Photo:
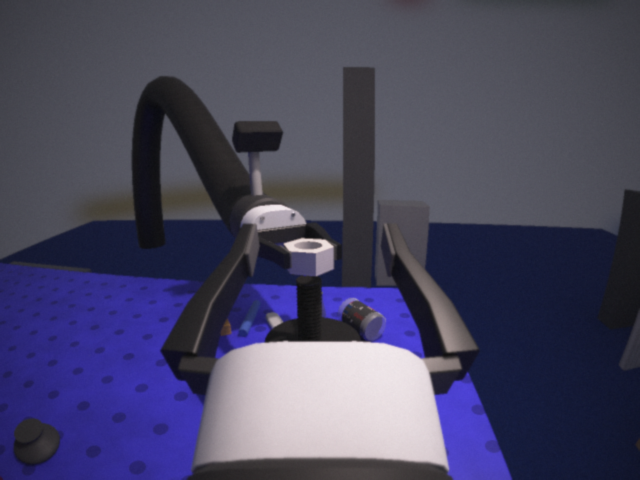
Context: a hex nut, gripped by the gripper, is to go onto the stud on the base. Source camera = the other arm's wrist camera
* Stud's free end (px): (308,279)
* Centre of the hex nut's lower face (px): (308,267)
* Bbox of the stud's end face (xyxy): [296, 274, 320, 283]
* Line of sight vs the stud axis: 67°
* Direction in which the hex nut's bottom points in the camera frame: [0.00, 0.96, 0.28]
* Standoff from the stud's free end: 11.1 mm
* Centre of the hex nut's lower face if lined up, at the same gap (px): (308,267)
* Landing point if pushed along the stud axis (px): (308,279)
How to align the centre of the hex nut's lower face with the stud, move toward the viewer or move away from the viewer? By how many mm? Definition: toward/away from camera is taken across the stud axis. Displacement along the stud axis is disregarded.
Can't tell exactly from this view: probably between 5.0 mm toward and 5.0 mm away. A closer look or another angle would help.
